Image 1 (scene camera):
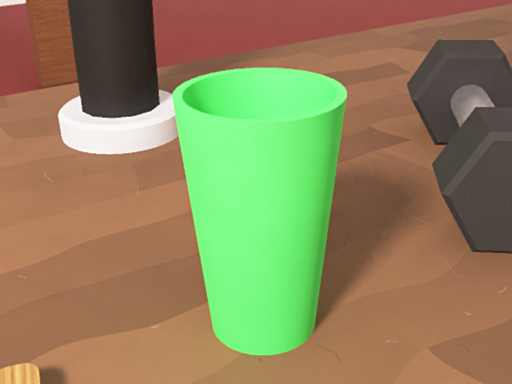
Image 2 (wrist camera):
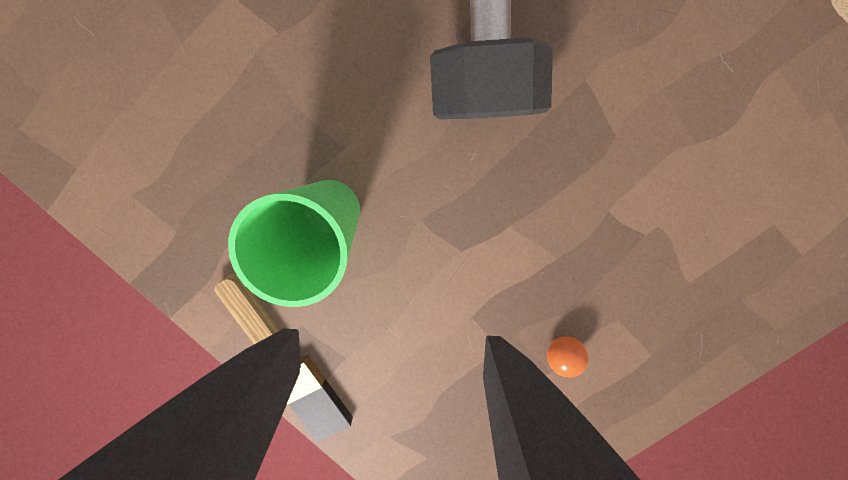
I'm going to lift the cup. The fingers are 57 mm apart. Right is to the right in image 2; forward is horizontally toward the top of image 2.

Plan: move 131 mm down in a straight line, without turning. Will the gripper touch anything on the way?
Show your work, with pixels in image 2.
Path of the gripper's tip: (392, 352) to (411, 234)
Height above the table: 204 mm to 73 mm
After 103 mm, a finger hits the cup at (346, 246).
Answer: Yes
